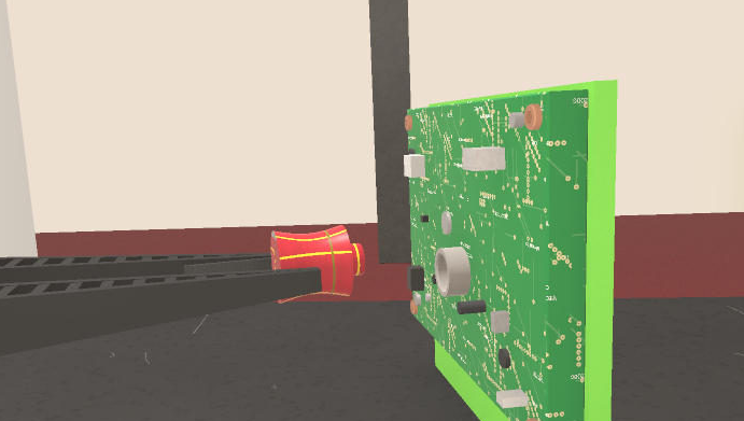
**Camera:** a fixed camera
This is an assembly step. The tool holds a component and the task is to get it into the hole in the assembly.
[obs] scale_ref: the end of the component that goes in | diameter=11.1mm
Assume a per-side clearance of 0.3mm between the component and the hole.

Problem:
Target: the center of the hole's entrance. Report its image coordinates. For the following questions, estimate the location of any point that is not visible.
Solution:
(441,272)
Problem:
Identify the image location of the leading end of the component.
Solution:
(361,258)
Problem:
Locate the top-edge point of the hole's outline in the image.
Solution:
(440,254)
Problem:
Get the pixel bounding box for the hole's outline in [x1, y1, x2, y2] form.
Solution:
[436, 254, 447, 290]
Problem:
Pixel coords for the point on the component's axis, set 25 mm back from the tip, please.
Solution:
(290,265)
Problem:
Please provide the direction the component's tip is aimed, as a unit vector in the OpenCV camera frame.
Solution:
[0.98, -0.09, 0.19]
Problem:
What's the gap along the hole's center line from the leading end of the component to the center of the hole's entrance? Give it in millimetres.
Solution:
23 mm
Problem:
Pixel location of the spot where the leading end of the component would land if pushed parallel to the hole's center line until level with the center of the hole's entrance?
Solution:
(426,254)
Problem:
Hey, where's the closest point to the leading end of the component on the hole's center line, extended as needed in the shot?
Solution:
(371,277)
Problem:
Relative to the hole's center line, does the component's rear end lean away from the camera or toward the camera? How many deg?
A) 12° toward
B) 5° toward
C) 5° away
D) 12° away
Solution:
B
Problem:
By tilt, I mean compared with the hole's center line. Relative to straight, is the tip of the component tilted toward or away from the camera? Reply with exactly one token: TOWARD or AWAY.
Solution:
AWAY
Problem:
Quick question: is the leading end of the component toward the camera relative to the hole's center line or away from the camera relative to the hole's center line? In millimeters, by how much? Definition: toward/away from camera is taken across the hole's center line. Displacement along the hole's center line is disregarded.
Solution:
Away, 17 mm
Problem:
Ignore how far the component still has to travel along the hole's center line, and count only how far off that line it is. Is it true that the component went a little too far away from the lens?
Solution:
Yes
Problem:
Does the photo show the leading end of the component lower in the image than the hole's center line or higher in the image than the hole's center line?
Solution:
Higher
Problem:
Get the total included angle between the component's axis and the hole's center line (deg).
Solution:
5°
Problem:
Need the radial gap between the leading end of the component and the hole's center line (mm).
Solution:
18 mm
